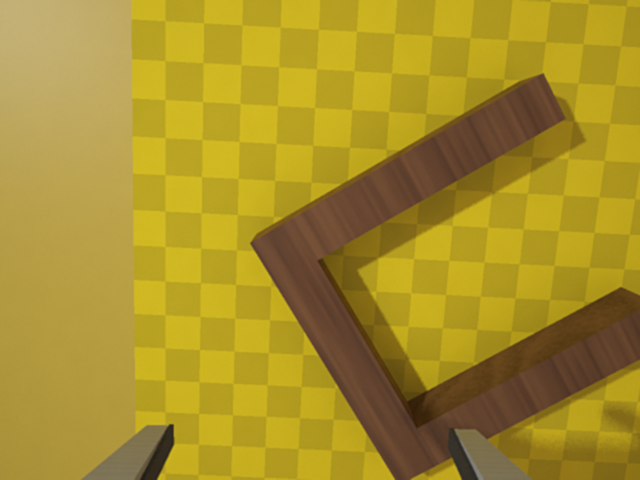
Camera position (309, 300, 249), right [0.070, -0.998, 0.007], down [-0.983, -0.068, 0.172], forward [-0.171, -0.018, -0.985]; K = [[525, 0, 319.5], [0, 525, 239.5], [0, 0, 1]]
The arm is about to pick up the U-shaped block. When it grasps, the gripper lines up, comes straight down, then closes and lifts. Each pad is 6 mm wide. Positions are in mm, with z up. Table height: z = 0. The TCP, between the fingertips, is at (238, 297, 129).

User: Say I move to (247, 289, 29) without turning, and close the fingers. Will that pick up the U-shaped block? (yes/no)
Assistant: no

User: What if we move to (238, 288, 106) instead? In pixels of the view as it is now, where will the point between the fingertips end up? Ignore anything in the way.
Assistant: (343, 396)

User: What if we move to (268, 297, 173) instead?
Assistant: (321, 416)

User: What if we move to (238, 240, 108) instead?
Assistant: (508, 409)

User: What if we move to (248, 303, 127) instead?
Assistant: (290, 394)

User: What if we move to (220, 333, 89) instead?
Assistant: (197, 413)

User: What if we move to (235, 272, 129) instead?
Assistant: (408, 453)

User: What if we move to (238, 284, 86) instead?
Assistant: (351, 368)
